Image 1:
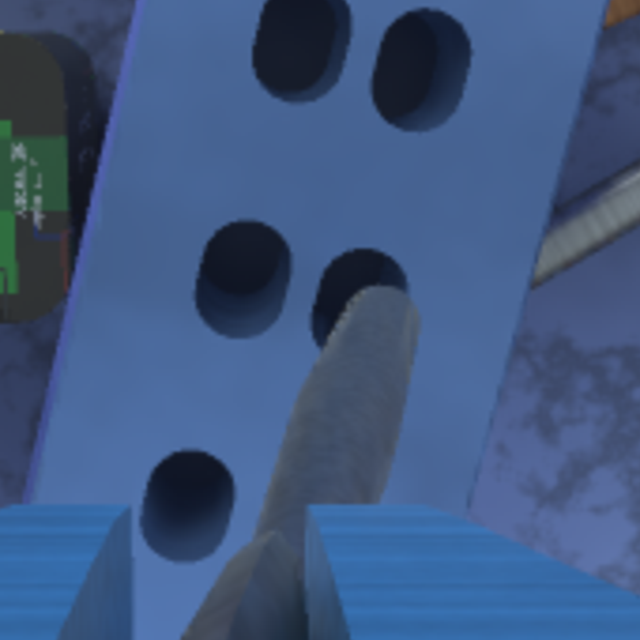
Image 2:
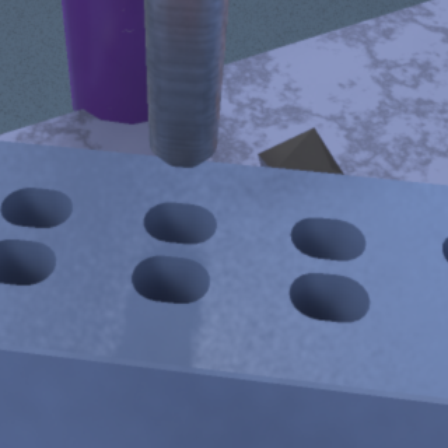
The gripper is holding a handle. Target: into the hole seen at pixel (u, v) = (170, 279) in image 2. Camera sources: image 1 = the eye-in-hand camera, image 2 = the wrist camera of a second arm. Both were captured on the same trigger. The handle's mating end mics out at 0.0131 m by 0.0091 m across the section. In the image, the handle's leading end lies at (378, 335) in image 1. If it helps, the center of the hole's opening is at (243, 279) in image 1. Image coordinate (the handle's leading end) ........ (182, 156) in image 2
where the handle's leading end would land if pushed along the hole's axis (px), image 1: (367, 308)

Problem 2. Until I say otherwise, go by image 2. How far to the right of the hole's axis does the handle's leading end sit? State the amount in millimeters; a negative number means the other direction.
1.5

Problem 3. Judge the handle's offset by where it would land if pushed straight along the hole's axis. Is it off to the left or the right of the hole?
right

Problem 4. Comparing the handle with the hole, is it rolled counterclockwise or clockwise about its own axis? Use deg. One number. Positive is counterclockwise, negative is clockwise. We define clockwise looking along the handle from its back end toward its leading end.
0.8

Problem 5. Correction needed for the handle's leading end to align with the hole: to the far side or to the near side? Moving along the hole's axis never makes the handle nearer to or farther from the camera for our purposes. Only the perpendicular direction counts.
near side
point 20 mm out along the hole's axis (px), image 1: (243, 306)
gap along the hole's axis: 18.0 mm
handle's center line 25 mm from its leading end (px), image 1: (365, 371)

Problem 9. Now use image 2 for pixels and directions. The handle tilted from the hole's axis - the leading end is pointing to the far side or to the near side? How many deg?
8.2° to the far side

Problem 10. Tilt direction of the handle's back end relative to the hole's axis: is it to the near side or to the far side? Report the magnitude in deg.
8.2° to the near side
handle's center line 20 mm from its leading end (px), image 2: (184, 82)
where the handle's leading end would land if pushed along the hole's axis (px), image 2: (180, 219)
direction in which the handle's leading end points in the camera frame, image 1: [0.14, -0.13, 0.98]

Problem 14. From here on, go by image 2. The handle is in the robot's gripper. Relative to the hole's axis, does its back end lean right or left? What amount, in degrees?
0.8° left
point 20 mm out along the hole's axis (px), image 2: (173, 209)
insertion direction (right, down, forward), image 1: [0.00, -0.17, 0.99]
